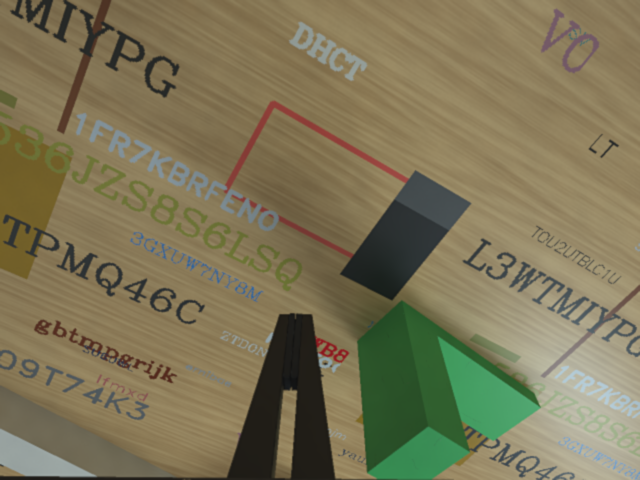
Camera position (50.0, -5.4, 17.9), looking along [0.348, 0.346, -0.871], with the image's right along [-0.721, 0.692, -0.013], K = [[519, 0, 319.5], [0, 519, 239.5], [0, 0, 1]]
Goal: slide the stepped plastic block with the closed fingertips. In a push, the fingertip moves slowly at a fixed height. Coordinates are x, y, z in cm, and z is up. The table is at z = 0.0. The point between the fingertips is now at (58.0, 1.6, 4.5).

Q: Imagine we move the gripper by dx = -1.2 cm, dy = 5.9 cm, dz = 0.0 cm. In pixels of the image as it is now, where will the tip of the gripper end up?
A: (436, 396)

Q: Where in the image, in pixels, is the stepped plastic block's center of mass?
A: (426, 386)

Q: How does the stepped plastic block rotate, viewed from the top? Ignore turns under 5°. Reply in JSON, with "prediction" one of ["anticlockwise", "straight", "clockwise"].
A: {"prediction": "clockwise"}
